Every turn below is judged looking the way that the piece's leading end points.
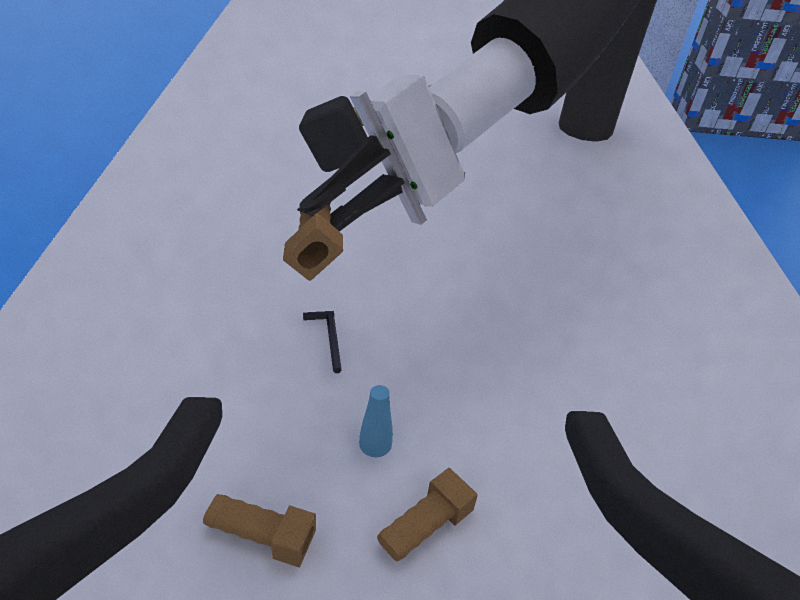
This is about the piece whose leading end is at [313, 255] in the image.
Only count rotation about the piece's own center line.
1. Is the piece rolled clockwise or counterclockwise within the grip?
Clockwise
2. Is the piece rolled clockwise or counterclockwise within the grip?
Clockwise
